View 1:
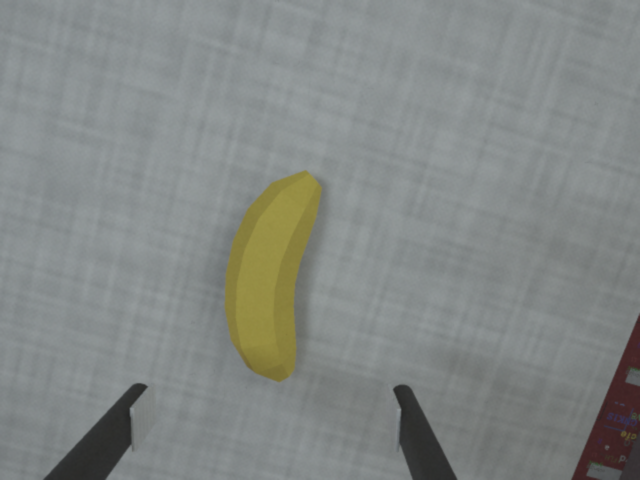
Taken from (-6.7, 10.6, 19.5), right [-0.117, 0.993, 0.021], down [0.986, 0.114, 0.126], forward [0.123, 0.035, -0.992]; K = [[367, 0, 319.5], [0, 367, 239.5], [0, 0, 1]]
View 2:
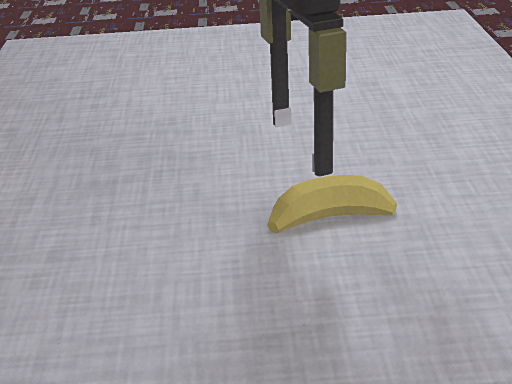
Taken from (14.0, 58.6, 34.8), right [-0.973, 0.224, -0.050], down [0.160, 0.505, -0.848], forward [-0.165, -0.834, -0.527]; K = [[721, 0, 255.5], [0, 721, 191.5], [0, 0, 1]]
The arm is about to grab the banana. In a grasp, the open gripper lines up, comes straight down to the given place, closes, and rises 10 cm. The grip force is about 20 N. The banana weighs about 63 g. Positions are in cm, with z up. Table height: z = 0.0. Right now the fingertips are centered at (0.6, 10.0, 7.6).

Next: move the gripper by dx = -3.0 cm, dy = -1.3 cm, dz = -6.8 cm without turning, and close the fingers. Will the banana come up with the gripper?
Yes.

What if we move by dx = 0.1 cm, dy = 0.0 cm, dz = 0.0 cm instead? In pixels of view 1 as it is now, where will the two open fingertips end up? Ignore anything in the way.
(156, 405) and (385, 406)

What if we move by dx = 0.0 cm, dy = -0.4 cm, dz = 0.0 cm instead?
(145, 400) and (374, 401)

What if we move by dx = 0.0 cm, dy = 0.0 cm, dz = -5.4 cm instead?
(203, 339) and (364, 340)
